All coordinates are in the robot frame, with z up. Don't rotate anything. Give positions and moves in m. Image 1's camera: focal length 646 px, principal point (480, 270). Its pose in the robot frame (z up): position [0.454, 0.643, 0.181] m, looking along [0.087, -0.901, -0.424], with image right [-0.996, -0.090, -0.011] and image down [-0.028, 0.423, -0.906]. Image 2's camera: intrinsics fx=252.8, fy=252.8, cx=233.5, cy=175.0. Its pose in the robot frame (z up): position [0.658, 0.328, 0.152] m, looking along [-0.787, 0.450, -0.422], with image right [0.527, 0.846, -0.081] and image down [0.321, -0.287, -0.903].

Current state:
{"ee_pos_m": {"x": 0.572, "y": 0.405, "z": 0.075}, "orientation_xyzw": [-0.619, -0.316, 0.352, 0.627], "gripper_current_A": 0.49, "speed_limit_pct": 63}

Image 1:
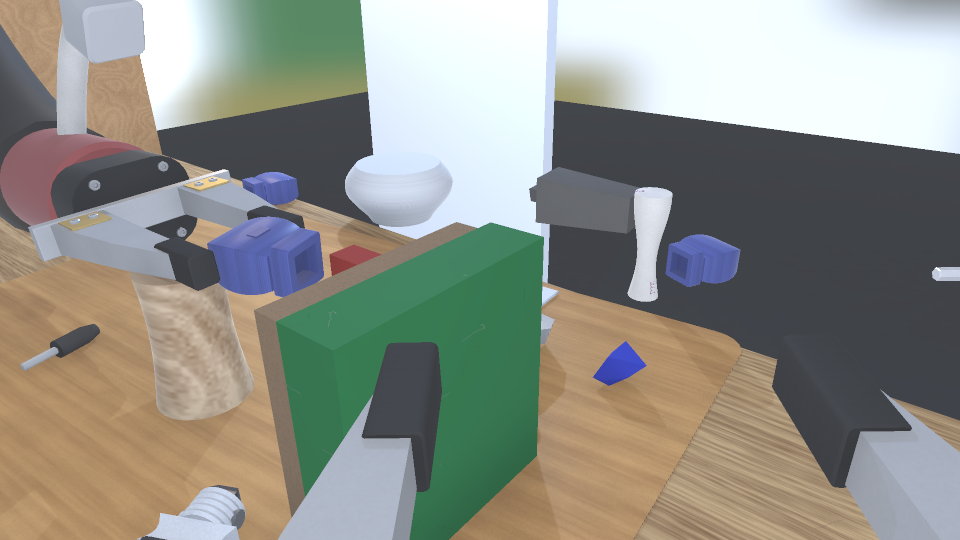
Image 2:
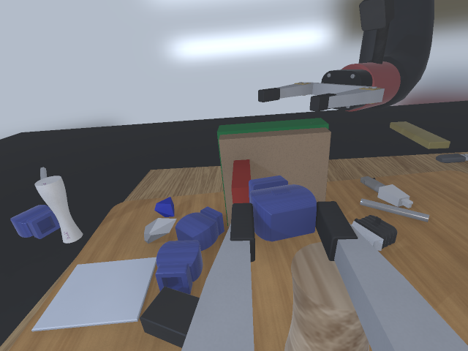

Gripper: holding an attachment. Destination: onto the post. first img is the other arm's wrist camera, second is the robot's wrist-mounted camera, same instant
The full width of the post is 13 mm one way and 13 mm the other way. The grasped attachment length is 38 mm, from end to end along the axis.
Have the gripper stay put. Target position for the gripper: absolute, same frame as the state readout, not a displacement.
{"x": 0.572, "y": 0.405, "z": 0.075}
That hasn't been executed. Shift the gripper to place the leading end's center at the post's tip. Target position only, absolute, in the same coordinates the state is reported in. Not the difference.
{"x": 0.560, "y": 0.395, "z": 0.072}
